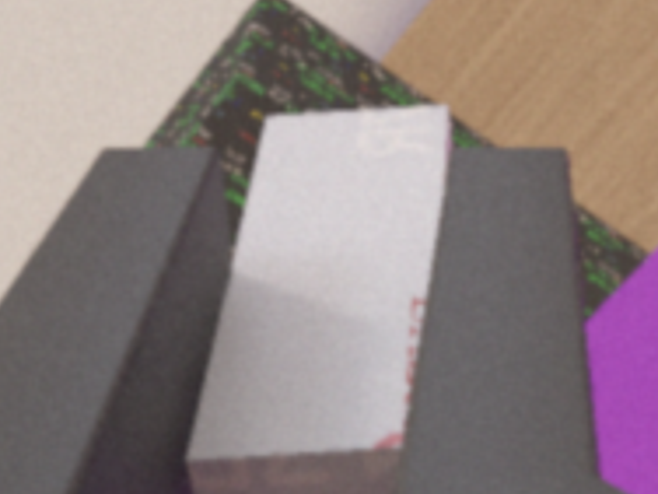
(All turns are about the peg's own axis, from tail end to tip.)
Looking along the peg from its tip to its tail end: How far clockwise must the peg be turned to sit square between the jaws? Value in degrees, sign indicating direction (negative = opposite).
-3
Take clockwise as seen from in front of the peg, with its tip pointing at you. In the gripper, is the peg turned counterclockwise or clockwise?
clockwise
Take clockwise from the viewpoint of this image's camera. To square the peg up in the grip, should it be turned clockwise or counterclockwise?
clockwise
